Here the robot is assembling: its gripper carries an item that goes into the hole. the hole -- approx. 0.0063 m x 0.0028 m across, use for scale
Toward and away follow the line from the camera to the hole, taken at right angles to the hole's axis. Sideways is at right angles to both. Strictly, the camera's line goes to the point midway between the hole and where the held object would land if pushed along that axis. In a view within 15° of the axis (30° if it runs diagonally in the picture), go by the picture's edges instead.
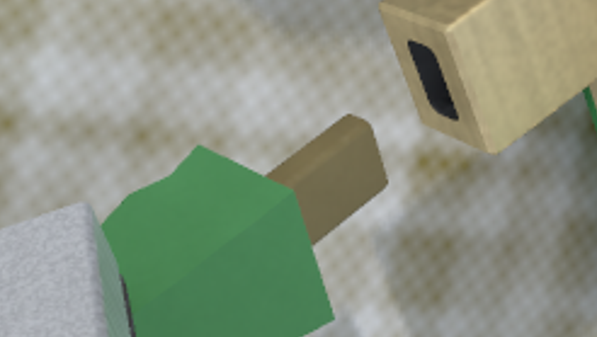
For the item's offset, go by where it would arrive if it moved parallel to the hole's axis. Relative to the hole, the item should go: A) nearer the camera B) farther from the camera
A
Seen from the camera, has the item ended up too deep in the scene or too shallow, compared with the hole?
Too deep
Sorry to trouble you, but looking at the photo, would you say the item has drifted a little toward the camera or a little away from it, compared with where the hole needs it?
away
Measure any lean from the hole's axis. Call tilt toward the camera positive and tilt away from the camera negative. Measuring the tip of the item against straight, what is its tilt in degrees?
-7°
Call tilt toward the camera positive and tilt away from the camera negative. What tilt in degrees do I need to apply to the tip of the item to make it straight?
+7°
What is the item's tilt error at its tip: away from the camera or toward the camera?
The tip is off by 7° away from the camera.
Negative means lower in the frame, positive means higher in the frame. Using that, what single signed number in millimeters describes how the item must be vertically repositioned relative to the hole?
+1.2 mm
